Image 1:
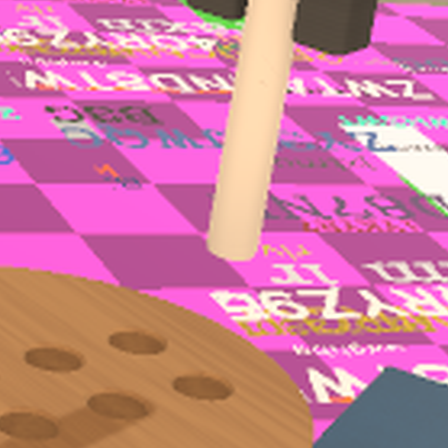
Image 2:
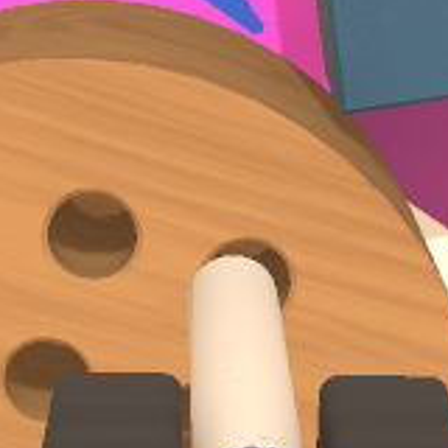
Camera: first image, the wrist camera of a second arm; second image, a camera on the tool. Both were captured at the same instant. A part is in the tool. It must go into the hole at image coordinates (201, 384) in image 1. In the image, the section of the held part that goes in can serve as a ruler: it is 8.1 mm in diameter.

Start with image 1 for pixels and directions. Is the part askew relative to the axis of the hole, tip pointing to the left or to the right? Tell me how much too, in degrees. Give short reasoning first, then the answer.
Tip at x=231, y=251
30 mm back along its center line: x=263, y=70
If it were straight, that would be at x=263, y=69
The difference has a component of 0.3 px to the left
At about 6.6 px/mm, that's 0.3 / 6.6 = 0.0 mm
Its tail end leans asin(0.0 / 30) = 0° that way
Answer: 0°

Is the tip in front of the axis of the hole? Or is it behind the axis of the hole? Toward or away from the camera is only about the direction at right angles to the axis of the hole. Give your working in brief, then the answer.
Image 1: tip at x=231, y=251, hole at x=201, y=384
Image 2: tip at x=232, y=294, hole at x=246, y=285
Let g be the gap along the axis, d the offset away from image 1's camera, and s the offset to the right in image 1
s ≈ 0.9 mm
In image 1 it looks 21.1 mm out along the axis: 0.9 g + 0.43 d = 21.1
In image 2 it looks 0.7 mm out along the axis: 0.3 g - 0.89 d - 0.35 s = 0.7
Solving: g = 20.7 mm, d = 5.8 mm
Answer: Behind

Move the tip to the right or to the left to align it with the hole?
Left
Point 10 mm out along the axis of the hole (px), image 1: x=212, y=326
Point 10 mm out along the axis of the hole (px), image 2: x=249, y=316
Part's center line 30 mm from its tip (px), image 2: x=244, y=419
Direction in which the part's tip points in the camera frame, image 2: [0.00, -0.39, 0.92]
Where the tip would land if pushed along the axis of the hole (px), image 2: x=227, y=233
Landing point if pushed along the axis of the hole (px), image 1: x=209, y=370
